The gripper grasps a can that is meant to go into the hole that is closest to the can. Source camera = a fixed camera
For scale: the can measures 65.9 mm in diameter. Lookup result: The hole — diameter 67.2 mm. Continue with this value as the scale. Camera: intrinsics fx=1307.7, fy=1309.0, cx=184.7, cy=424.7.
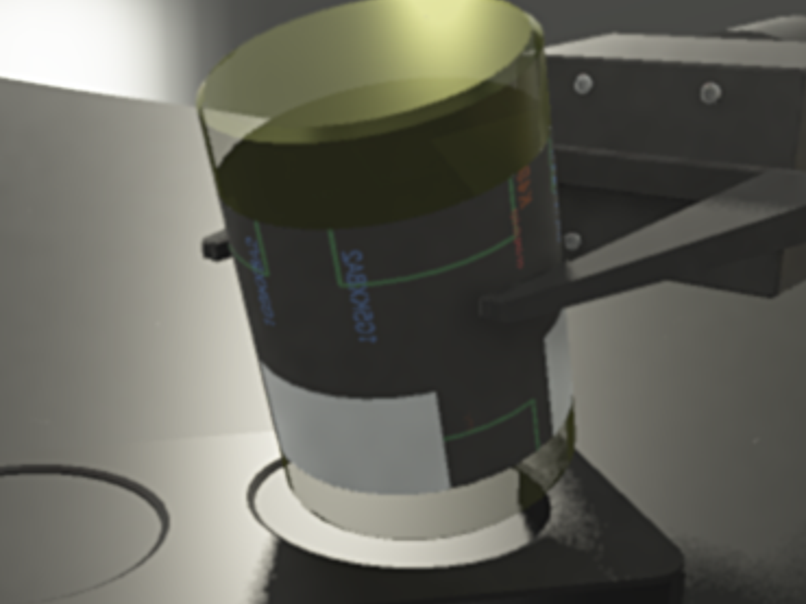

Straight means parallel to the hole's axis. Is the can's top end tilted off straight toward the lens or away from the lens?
Toward the lens, 15 degrees.
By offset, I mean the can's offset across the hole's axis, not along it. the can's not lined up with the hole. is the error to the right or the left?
to the right
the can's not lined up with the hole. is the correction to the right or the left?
to the left
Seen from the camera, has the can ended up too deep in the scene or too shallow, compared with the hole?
Too deep
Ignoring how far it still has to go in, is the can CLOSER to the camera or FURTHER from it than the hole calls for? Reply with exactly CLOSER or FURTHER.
FURTHER
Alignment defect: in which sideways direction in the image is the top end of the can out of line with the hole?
Left
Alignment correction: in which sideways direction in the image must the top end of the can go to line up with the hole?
Right
